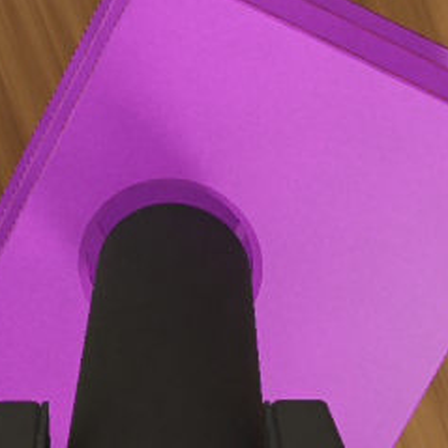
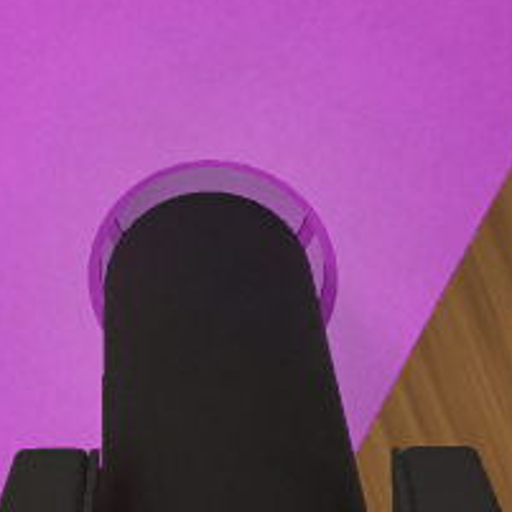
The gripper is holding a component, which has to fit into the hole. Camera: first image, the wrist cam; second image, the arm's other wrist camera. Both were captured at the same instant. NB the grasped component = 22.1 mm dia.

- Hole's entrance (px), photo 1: (169, 266)
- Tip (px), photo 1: (173, 276)
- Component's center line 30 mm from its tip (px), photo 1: (168, 413)
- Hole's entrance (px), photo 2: (212, 278)
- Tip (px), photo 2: (208, 290)
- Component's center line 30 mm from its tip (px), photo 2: (228, 479)
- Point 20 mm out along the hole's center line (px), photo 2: (215, 392)
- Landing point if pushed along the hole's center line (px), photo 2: (208, 277)
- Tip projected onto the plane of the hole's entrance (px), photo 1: (173, 266)
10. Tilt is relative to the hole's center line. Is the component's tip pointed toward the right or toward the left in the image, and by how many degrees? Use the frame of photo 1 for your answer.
Toward the right, 2.5°
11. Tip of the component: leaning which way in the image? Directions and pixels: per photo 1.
Right
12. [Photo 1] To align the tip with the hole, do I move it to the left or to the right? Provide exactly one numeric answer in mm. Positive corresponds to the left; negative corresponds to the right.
0.4
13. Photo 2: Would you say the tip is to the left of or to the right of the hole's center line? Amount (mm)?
Left, 0.4 mm
